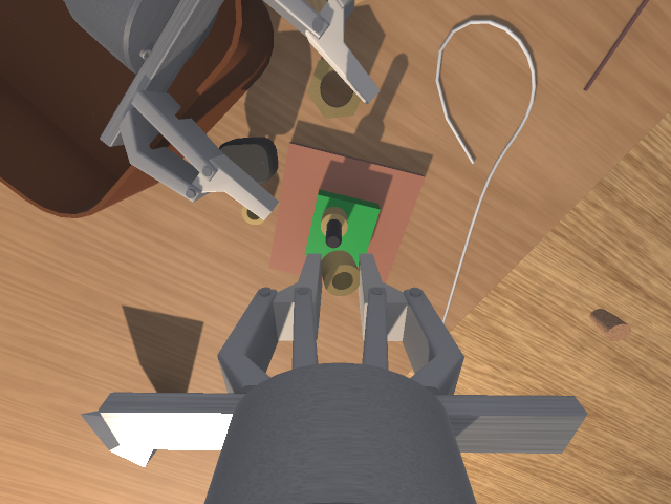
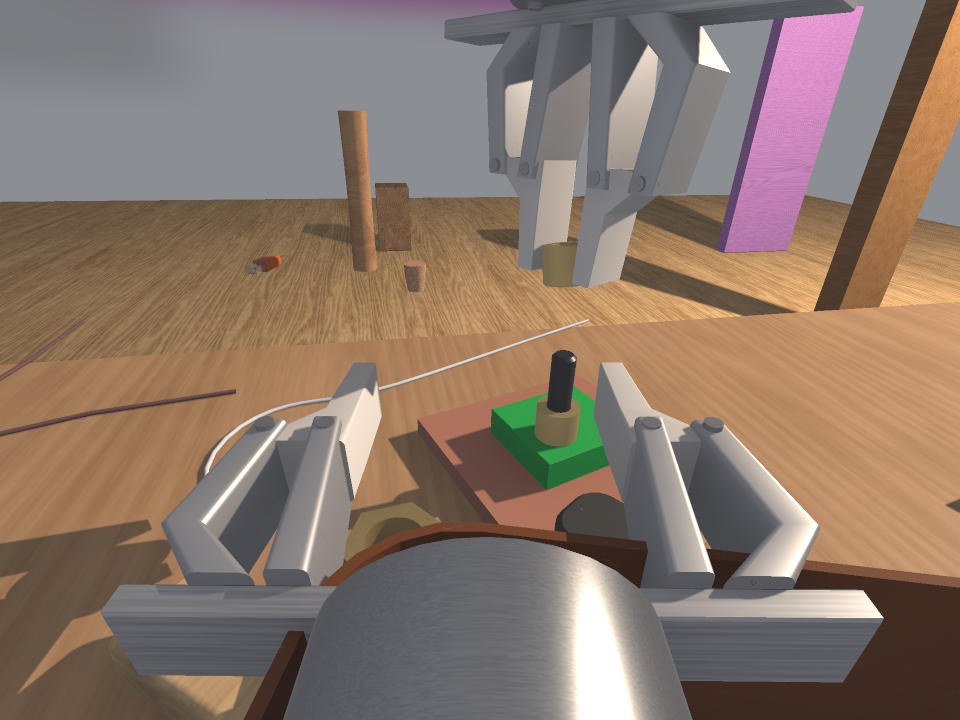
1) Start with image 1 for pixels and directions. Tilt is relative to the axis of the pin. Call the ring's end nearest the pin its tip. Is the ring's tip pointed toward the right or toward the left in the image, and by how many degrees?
Toward the left, 11°

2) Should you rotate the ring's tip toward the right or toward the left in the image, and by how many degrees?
Toward the right, 11°

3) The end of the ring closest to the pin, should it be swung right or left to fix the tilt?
It should be swung right.

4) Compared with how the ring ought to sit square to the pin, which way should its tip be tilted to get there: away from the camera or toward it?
Away from the camera

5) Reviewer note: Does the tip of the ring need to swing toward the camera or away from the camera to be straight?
The tip needs to swing 2° away from the camera.

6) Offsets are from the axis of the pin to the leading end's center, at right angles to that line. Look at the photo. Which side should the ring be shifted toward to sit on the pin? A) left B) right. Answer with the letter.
A
